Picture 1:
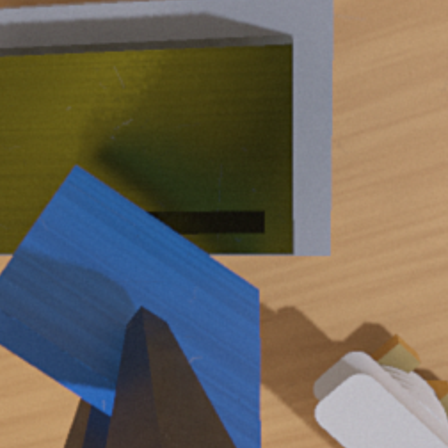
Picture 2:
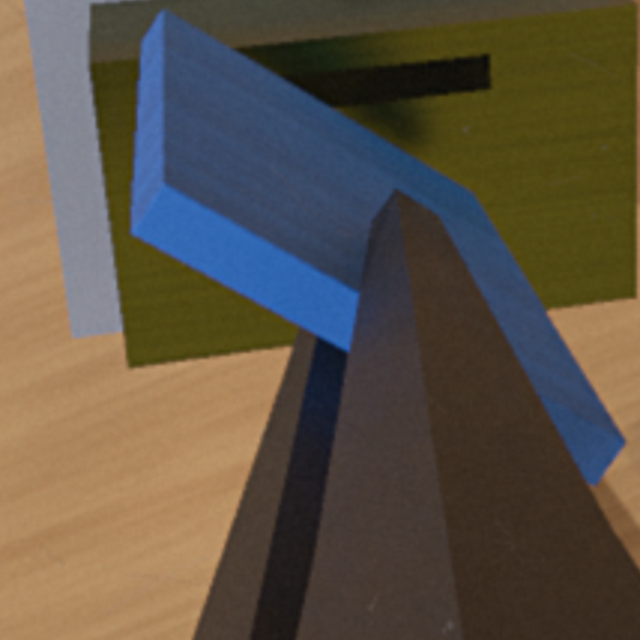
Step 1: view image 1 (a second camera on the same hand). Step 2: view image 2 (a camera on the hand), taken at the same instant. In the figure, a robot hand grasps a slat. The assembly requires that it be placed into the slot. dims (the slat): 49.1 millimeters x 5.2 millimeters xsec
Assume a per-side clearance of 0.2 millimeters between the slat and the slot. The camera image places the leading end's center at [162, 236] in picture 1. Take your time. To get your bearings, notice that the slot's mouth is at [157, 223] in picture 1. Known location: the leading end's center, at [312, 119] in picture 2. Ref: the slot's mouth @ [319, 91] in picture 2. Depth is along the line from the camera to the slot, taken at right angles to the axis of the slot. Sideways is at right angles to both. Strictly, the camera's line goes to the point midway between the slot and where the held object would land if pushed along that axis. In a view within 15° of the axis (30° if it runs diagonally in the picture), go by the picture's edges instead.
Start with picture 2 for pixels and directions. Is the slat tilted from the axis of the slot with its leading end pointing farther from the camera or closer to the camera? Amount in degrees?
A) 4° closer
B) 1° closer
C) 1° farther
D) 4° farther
D
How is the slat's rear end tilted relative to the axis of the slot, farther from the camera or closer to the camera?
Closer
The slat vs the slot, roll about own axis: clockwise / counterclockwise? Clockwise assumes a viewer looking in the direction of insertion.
Clockwise
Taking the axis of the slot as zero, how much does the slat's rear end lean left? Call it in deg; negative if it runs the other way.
1
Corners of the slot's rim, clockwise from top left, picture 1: [54, 212], [265, 210], [265, 233], [56, 234]
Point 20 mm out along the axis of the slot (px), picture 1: [144, 248]
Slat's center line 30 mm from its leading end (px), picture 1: [146, 292]
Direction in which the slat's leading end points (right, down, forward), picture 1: [0.14, -0.36, 0.92]
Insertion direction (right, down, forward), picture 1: [0.17, -0.29, 0.94]
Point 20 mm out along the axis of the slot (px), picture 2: [341, 143]
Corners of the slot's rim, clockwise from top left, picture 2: [139, 92], [490, 53], [491, 90], [144, 130]
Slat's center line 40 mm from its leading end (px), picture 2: [349, 226]
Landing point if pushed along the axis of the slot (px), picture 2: [302, 92]
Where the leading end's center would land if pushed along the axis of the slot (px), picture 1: [168, 223]
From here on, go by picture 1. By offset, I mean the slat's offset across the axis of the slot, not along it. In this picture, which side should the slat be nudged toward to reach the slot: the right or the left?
It should be nudged toward the left.
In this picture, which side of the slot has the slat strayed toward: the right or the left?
It has strayed toward the right.
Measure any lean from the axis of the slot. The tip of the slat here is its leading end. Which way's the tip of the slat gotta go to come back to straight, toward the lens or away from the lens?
Away
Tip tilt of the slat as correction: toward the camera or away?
As correction, the tip should be tilted 3° away from the camera.
